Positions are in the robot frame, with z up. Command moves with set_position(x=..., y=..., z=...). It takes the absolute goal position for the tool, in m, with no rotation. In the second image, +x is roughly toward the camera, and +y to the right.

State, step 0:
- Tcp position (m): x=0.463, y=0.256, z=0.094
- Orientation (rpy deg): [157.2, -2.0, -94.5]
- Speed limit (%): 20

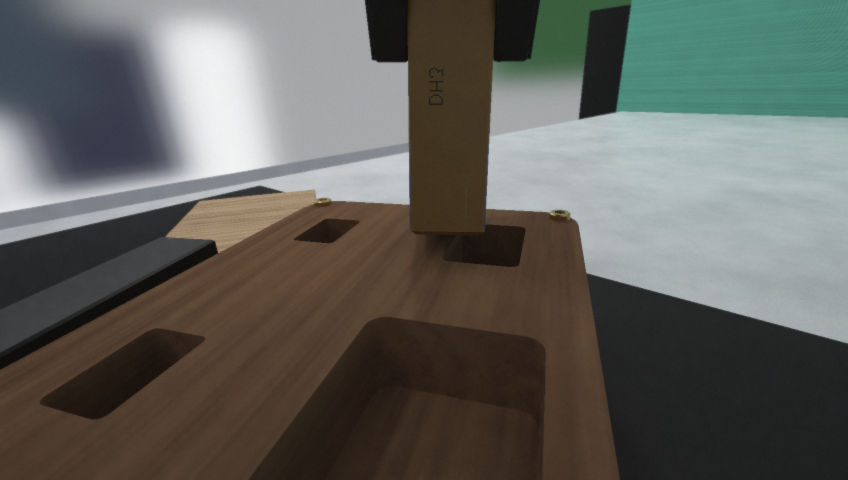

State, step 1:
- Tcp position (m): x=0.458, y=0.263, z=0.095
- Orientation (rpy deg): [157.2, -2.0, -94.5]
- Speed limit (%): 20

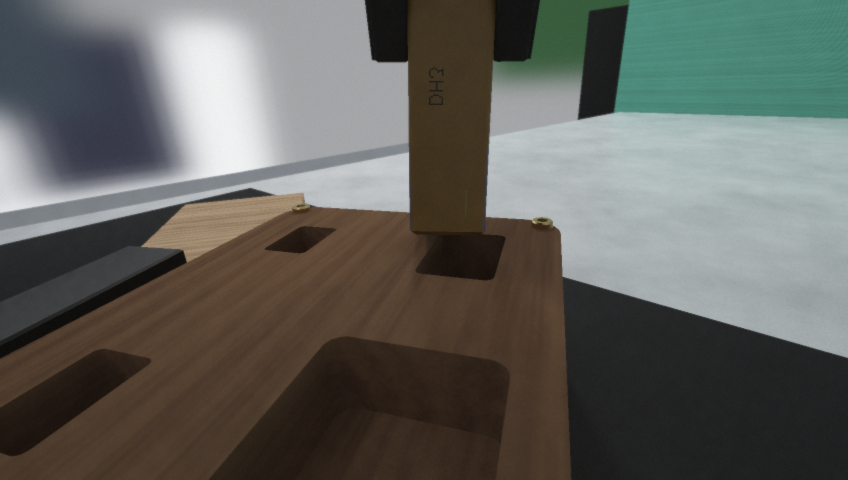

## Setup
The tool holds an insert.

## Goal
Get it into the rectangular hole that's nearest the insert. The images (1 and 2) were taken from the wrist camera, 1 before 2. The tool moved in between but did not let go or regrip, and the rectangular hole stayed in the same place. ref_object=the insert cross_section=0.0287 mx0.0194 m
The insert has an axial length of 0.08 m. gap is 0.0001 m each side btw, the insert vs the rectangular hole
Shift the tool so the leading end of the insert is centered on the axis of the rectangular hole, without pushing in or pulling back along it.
set_position(x=0.467, y=0.267, z=0.095)

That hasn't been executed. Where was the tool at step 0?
x=0.463, y=0.256, z=0.094

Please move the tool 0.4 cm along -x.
set_position(x=0.454, y=0.263, z=0.095)
